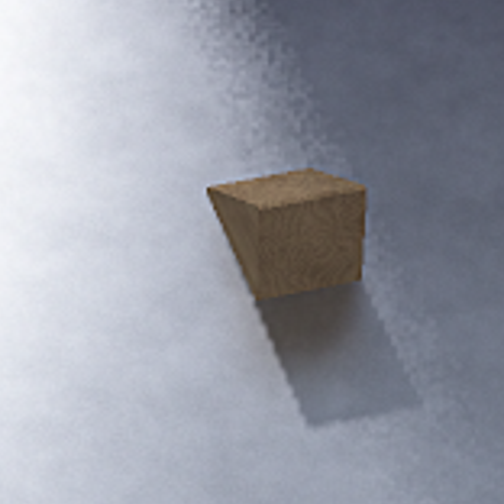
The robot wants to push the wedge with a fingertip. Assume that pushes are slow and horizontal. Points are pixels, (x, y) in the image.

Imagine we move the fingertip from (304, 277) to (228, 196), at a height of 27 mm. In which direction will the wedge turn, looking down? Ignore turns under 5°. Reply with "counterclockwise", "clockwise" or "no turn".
clockwise
